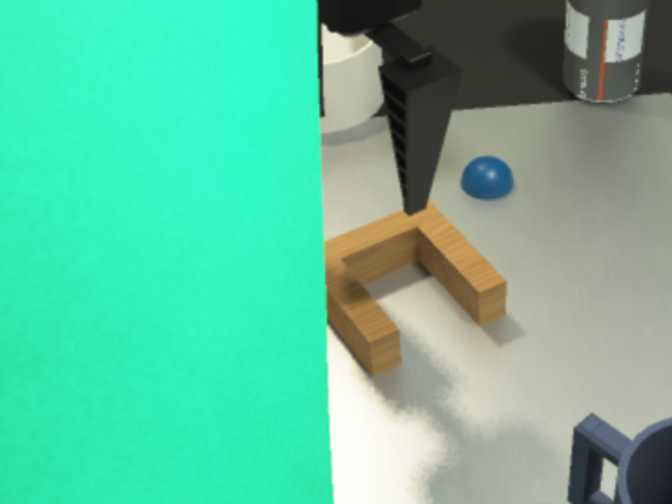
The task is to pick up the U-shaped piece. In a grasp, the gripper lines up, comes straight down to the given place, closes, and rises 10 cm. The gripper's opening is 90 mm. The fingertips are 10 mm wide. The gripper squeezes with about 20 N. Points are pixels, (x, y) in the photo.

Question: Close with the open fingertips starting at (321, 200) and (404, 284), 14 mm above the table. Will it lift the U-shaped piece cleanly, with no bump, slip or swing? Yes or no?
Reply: Yes
